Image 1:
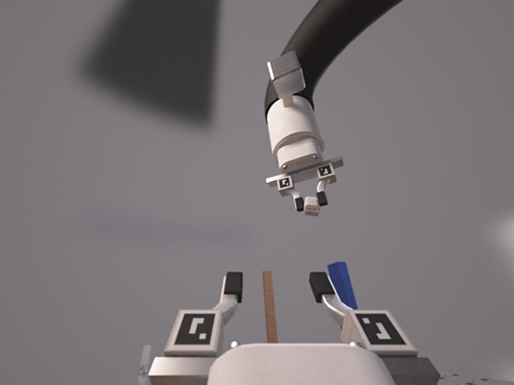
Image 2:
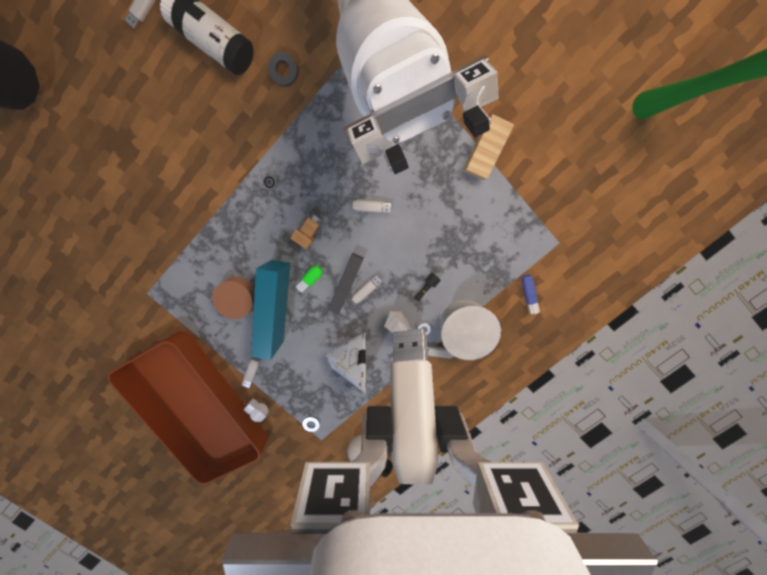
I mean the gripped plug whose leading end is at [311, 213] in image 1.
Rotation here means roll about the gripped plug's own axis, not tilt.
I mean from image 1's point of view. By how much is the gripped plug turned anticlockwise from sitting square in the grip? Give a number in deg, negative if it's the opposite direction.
-23

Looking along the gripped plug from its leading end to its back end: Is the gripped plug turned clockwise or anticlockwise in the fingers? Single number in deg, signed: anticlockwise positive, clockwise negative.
-23
